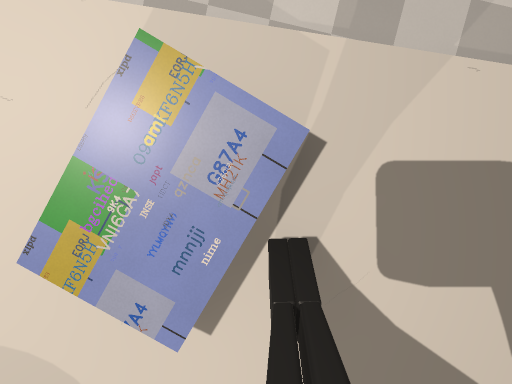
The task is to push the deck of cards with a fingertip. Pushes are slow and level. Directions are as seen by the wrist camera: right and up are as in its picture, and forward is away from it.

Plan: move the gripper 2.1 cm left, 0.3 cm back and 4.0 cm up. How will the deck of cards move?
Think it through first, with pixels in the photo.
The push goes from (287, 257) to (233, 152).
In the photo, it goes mostly up.
The center of mass is at (167, 195).
The push's line passes right of the center of mass.
Pushing up, right of the center of mass, turns it counterclockwise.
Answer: It slides, and turns counterclockwise by about 30° (seen from above).
